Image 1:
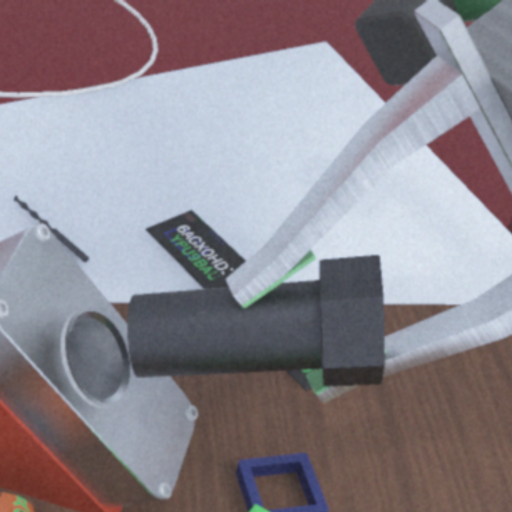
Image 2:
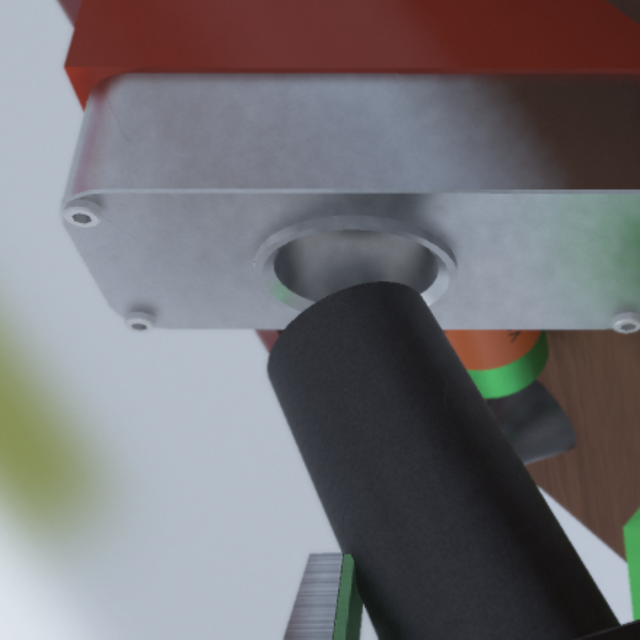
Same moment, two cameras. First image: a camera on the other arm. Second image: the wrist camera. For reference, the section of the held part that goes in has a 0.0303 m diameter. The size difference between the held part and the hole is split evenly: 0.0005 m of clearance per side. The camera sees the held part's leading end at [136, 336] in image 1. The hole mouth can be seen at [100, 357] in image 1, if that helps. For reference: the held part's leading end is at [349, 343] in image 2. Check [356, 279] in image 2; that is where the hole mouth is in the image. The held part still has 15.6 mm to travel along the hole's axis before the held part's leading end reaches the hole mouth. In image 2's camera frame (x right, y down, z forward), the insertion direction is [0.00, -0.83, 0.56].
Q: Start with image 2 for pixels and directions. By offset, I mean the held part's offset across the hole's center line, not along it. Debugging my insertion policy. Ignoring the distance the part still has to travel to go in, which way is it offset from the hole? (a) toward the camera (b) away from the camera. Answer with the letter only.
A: a
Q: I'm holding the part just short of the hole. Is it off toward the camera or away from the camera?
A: It's off toward the camera.
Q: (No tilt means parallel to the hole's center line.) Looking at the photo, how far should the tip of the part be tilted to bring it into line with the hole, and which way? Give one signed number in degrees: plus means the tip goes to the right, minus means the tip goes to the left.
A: 24°
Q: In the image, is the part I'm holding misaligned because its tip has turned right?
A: No
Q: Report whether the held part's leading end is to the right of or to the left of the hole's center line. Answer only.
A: left
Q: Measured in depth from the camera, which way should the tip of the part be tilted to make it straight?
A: Toward the camera
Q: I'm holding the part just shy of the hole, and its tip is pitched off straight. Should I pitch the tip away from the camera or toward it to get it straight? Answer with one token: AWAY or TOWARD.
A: TOWARD
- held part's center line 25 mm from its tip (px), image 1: [205, 331]
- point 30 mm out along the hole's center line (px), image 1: [165, 336]
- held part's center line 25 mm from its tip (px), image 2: [409, 461]
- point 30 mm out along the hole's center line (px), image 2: [350, 433]
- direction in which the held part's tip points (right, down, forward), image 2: [-0.42, -0.64, 0.64]
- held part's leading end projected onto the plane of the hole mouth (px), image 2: [352, 266]
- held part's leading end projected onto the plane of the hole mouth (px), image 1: [103, 347]
